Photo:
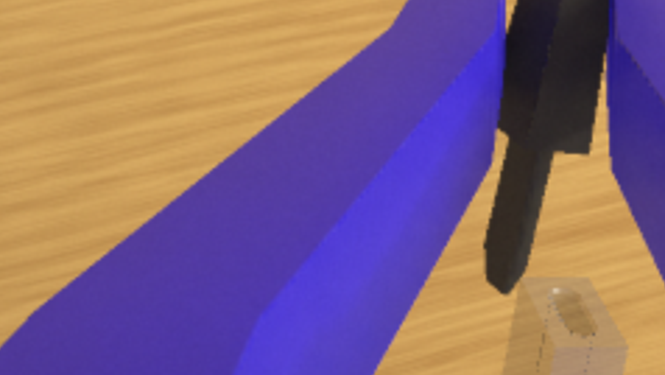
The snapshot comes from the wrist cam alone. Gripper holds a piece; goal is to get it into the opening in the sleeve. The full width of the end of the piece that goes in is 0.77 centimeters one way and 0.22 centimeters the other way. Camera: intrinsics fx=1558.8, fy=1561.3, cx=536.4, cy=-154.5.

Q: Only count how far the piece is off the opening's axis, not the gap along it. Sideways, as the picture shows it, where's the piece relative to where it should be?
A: Too far left
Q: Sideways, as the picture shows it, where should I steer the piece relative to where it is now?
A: Further right
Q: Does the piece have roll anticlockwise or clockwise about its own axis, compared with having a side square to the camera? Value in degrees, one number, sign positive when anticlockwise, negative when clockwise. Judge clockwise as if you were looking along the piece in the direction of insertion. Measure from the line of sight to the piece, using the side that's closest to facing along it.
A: 30
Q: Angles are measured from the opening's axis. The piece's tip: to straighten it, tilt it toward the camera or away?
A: Away, by 9°.
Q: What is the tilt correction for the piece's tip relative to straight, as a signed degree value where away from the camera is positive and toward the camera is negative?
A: +9°
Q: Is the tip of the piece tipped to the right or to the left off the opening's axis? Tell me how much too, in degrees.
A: 3° left
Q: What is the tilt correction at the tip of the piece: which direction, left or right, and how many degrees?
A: Right, 3°
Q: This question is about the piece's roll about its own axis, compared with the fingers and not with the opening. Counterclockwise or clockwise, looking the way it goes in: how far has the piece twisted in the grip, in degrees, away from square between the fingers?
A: counterclockwise, 28 degrees
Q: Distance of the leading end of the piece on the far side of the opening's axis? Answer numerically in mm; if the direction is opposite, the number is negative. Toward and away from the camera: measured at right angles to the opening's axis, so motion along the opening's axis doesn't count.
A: 0.3
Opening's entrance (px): (572,310)
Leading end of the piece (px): (497,286)
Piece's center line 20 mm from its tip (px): (540,105)
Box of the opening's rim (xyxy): [552, 289, 594, 333]
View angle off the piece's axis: 70°
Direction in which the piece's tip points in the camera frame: [-0.23, 0.97, 0.07]
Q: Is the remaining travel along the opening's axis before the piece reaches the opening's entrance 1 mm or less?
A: Yes
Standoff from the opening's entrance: 0.8 mm
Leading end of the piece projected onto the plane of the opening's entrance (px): (496,293)
